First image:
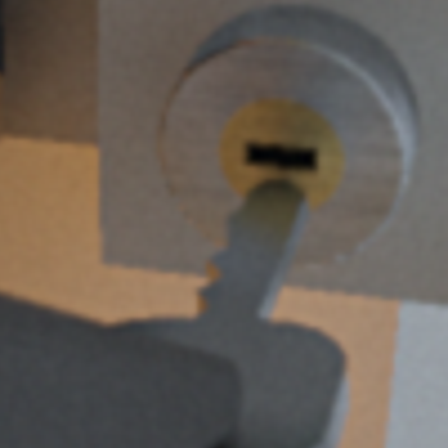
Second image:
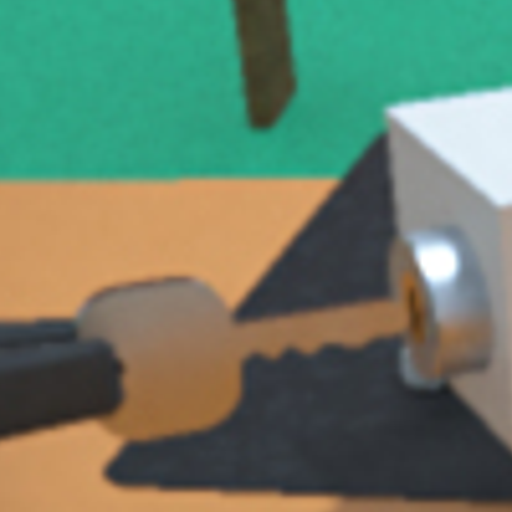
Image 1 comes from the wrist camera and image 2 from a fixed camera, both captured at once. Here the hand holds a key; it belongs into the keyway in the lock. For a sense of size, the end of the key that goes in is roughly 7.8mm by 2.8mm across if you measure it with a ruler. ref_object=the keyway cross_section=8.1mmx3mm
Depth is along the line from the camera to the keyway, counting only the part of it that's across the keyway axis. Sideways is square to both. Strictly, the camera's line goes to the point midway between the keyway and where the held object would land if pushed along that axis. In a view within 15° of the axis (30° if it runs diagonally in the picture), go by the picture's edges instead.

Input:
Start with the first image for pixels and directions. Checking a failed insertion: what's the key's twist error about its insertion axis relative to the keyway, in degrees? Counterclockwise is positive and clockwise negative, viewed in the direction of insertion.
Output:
6°
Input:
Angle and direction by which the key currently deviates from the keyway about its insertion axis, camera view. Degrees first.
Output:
6° counterclockwise
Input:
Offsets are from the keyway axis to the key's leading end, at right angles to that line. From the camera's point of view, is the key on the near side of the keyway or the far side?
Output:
The far side.
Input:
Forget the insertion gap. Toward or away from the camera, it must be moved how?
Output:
Toward the camera
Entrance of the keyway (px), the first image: (280, 156)
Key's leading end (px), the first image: (276, 191)
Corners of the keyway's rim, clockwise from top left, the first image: (244, 140), (318, 148), (317, 173), (244, 165)
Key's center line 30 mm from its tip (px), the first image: (219, 327)
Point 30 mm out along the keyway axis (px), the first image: (221, 292)
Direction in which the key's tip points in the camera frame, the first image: [0.20, -0.33, 0.92]
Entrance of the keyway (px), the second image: (413, 308)
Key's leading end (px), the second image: (407, 316)
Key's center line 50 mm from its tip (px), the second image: (130, 363)
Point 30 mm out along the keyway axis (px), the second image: (253, 338)
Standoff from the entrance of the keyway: 2.3 mm
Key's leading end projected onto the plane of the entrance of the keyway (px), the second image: (418, 313)
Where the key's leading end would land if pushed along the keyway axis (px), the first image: (280, 181)
